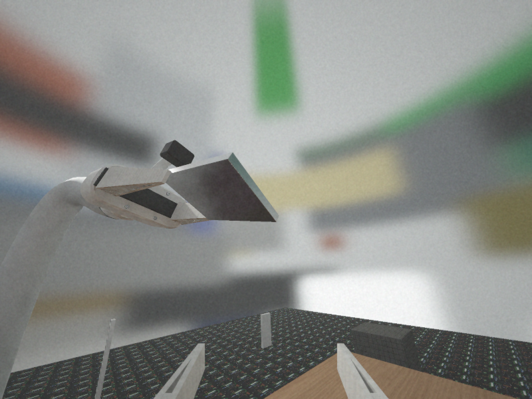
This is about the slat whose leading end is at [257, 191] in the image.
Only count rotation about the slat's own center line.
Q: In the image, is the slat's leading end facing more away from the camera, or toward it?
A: toward
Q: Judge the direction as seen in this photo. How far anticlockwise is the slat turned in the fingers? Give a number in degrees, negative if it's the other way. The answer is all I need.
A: -13
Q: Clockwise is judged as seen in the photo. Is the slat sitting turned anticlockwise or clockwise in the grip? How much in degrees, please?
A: 13 deg clockwise
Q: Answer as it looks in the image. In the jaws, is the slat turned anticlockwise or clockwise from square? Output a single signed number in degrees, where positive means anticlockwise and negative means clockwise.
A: -13
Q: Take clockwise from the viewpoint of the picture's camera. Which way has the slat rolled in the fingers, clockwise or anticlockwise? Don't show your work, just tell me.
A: clockwise
